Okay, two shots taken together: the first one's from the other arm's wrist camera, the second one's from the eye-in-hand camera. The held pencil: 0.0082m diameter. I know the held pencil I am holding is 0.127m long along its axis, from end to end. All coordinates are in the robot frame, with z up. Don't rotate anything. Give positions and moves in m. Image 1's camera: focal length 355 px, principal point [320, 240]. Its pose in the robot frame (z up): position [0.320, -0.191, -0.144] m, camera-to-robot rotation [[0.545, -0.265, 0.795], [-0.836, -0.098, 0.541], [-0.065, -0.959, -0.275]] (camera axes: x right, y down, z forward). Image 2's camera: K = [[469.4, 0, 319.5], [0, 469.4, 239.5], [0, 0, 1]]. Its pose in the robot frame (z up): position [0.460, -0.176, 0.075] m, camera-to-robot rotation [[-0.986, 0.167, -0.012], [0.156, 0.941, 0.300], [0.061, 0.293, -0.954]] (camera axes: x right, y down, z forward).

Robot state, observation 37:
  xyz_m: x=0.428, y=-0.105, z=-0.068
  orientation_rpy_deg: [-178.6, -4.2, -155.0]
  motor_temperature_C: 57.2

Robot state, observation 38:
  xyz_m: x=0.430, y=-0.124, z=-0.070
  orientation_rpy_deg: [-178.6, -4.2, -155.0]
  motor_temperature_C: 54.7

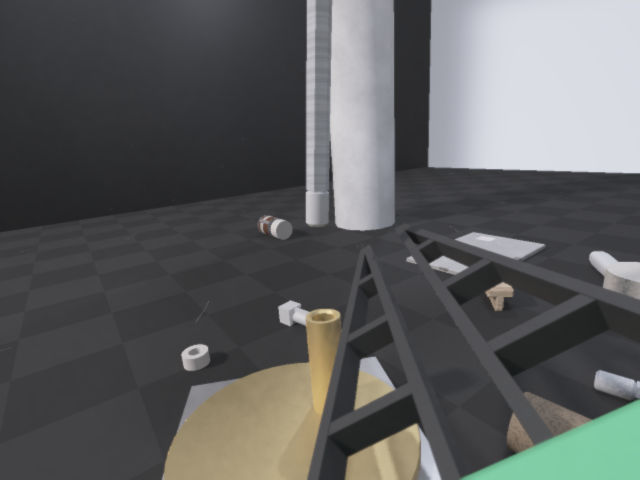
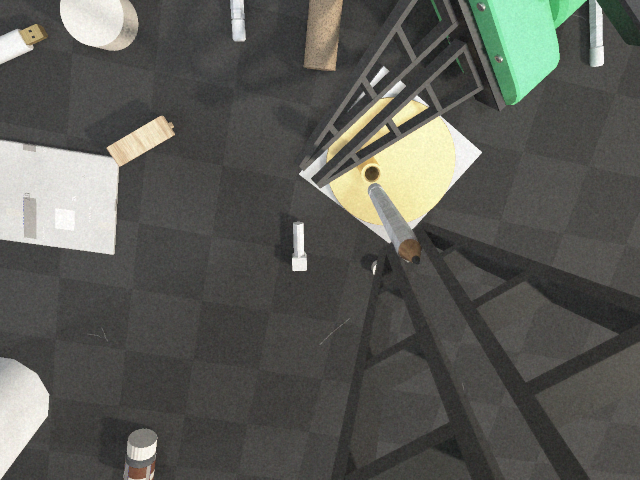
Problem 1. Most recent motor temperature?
54.7 C
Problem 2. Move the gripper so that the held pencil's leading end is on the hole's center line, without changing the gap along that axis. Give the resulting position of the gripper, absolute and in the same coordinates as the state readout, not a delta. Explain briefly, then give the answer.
Now at x=0.430, y=-0.124, z=-0.070
Move by x=-0.003, y=-0.001, z=0.000
x: 0.430 - 0.003 = 0.427
y: -0.124 - 0.001 = -0.125
z: -0.070 + 0.000 = -0.070
=> x=0.427, y=-0.125, z=-0.070
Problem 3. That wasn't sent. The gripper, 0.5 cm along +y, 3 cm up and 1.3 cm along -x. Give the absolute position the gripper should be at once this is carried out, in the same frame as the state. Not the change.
x=0.417, y=-0.119, z=-0.040
